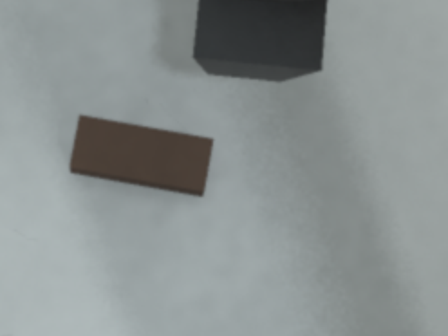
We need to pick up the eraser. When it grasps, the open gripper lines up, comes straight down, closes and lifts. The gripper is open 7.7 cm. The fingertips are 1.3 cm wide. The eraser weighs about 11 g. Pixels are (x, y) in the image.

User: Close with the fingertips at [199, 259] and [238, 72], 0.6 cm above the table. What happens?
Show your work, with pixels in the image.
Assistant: Way in: clear.
The fingers overlap it by 0.6 cm from their tips.
Width at the pads: 2.1 cm
Once gripped, the pads press on it head-on.
Weight: about 11 g
Center of mass: [141, 156], 2.6 cm horizontally from the middle of where it's gripped
The pads can hold that.
Answer: It's held firmly, and lifts cleanly.
